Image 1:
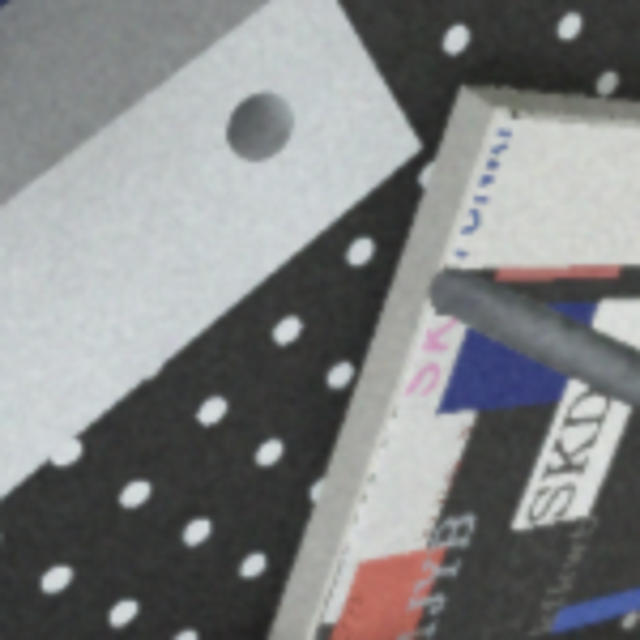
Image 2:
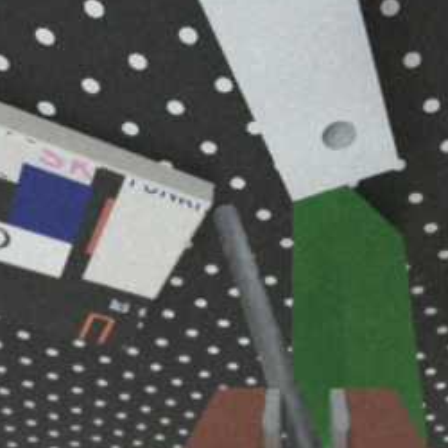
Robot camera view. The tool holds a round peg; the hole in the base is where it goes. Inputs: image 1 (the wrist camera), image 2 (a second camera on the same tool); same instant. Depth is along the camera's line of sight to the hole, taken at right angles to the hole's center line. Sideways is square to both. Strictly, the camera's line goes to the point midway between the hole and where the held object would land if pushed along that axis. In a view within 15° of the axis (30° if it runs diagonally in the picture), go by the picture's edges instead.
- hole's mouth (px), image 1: (260, 126)
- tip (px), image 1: (449, 289)
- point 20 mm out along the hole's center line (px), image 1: (370, 207)
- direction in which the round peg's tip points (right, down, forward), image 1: [-0.58, -0.16, 0.80]
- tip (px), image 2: (225, 214)
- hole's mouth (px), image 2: (339, 135)
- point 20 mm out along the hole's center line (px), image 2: (357, 208)
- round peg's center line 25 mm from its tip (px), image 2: (257, 309)
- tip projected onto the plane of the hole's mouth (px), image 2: (224, 200)
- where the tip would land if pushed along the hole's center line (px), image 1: (427, 273)
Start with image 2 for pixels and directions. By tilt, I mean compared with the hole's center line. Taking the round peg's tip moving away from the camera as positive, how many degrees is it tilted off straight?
-2°
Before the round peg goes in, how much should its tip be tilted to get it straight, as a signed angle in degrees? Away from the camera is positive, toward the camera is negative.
+2°
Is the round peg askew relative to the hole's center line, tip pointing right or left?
left
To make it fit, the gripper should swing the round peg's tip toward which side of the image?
Right
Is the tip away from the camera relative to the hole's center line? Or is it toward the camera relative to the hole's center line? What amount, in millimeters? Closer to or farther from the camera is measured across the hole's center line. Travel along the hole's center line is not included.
11.6 mm away
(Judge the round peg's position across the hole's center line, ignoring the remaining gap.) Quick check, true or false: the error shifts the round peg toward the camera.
False
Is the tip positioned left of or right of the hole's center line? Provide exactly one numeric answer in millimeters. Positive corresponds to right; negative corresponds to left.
-24.5
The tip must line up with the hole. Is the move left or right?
right
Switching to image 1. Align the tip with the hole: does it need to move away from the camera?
no
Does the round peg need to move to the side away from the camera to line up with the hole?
No
